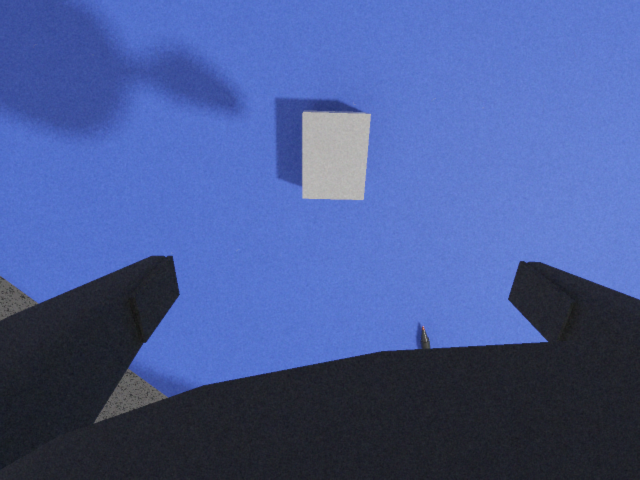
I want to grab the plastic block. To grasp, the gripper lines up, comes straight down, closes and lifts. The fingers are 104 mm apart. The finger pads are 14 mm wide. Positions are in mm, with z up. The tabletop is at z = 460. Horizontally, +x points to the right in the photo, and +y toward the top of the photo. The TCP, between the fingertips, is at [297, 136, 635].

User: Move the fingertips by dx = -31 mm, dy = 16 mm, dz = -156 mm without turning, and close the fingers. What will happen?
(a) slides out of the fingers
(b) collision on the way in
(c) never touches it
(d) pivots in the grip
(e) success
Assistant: b

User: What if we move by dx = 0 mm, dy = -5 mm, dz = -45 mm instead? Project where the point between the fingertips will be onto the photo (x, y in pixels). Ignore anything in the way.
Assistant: [337, 236]

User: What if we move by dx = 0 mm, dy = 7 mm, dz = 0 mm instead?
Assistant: [347, 259]

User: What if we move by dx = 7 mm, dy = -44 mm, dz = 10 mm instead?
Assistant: [364, 405]

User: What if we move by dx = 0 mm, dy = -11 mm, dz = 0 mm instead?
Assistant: [345, 307]
